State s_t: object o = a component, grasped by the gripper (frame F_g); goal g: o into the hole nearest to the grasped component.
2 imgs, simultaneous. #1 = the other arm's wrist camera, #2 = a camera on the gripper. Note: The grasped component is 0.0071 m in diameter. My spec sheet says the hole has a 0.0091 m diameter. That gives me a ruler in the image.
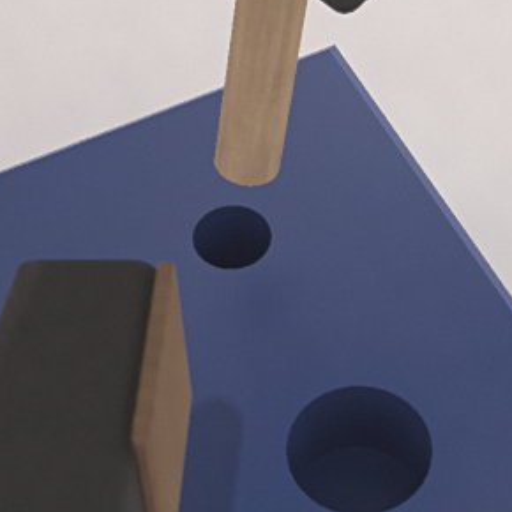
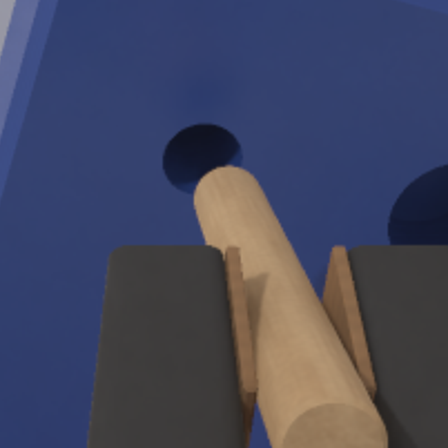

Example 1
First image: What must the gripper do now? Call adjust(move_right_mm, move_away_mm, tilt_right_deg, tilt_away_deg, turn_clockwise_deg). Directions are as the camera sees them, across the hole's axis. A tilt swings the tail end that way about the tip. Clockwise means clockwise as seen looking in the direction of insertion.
adjust(-2.2, -0.3, -9, -9, 0)
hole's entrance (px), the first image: (232, 236)
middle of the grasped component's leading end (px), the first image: (246, 165)
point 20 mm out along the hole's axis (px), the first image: (223, 126)
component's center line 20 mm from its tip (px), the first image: (268, 20)
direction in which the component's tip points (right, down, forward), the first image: [-0.17, 0.71, 0.69]
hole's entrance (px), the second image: (202, 159)
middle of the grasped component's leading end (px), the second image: (227, 198)
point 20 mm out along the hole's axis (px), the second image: (224, 249)
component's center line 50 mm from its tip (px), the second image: (312, 401)
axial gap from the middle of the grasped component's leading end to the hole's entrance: 12.7 mm
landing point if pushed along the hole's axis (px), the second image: (213, 145)
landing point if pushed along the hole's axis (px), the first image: (250, 233)
